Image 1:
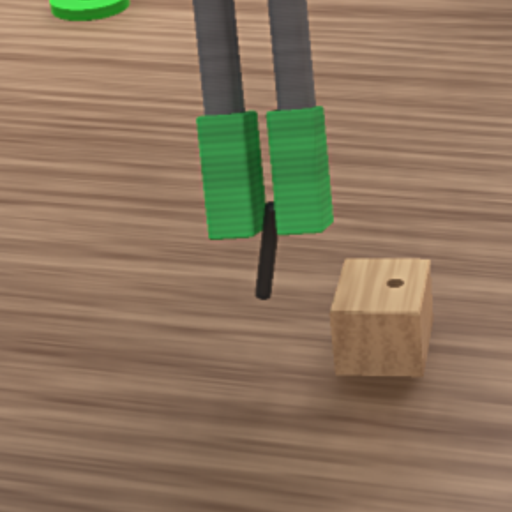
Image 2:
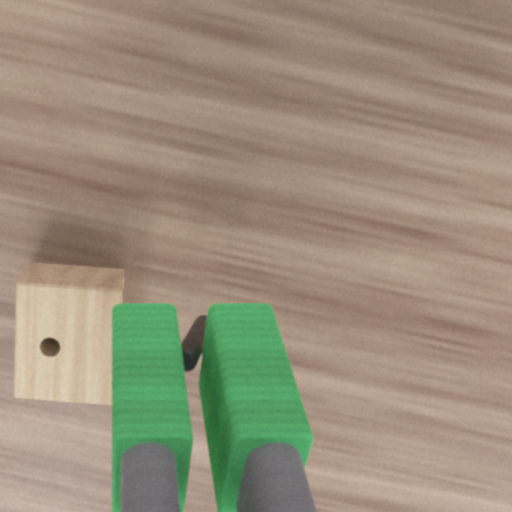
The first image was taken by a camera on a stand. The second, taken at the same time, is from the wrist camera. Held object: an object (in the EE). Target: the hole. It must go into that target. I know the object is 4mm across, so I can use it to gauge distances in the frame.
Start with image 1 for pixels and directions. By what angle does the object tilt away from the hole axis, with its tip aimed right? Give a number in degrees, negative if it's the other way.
-11
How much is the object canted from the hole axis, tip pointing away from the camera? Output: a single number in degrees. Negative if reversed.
6
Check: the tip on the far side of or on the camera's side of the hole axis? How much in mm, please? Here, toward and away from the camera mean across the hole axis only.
camera's side, 1.4 mm
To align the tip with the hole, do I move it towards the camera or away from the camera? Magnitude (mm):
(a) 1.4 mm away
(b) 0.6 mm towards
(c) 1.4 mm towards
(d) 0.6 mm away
a
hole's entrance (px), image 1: (395, 283)
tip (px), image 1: (262, 296)
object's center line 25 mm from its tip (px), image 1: (272, 213)
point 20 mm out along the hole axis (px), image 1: (390, 212)
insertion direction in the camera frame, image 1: [0.04, 0.84, 0.55]
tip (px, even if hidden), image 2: (204, 323)
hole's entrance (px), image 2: (50, 347)
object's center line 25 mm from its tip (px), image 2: (187, 357)
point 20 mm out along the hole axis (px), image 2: (34, 385)
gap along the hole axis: 0.5 mm
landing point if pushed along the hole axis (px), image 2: (203, 323)
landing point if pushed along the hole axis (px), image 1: (262, 298)
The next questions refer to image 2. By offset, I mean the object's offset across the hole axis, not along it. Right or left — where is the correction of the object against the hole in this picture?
Left
